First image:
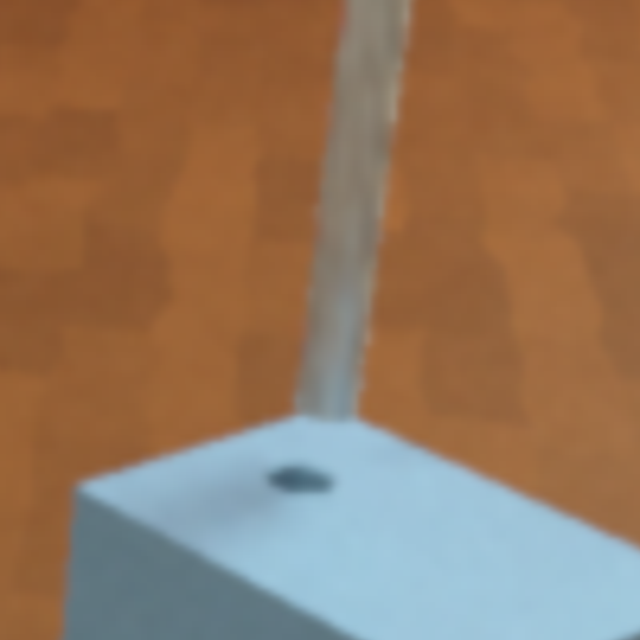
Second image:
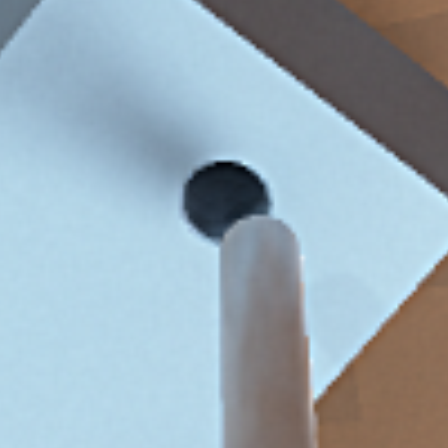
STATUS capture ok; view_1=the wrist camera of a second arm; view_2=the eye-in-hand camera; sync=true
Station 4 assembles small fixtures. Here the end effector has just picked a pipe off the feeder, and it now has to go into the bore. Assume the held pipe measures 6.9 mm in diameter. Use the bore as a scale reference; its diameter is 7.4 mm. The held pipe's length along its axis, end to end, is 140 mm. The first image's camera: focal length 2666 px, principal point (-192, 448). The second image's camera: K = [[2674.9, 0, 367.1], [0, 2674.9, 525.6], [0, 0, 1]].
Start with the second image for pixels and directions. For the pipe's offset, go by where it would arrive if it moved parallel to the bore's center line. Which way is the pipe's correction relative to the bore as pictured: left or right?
Left
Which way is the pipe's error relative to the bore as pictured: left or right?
Right
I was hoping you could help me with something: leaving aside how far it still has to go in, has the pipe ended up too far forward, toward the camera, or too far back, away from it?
back
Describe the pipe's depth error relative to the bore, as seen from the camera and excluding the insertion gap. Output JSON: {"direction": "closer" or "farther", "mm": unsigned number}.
{"direction": "farther", "mm": 2}
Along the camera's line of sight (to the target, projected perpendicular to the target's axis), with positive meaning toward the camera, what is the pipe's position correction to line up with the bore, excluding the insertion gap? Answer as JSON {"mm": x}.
{"mm": 2}
